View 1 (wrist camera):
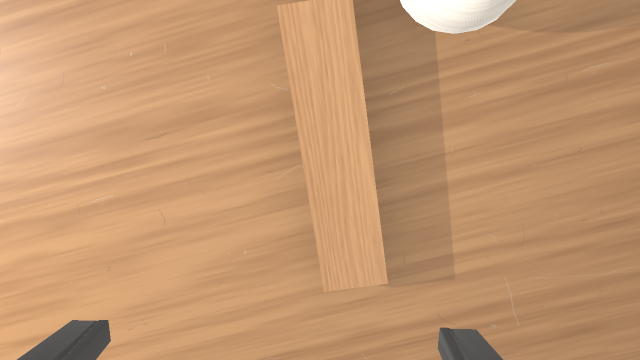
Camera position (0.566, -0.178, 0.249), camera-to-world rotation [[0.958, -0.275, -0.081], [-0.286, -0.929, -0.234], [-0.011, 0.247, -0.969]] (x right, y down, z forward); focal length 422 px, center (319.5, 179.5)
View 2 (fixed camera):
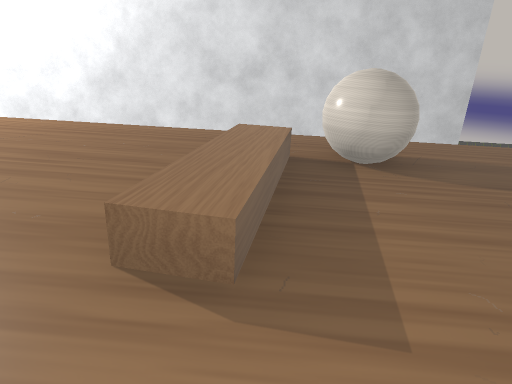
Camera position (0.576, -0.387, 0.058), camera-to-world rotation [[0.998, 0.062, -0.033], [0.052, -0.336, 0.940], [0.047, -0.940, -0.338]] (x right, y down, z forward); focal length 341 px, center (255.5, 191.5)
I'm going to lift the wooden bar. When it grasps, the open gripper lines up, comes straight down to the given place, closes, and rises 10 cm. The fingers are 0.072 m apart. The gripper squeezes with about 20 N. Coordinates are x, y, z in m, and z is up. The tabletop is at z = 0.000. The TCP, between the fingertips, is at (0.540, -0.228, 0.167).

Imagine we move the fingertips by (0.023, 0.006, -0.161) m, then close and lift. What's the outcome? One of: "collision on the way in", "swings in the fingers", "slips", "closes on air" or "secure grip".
secure grip

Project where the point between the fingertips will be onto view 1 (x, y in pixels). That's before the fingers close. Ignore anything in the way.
(340, 150)

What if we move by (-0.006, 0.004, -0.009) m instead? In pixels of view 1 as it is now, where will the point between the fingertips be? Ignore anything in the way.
(248, 301)

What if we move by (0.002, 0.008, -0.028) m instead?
(284, 247)

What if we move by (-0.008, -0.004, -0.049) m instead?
(273, 262)

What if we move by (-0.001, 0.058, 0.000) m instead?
(172, 76)

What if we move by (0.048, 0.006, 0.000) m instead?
(486, 251)

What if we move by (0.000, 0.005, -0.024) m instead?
(278, 263)
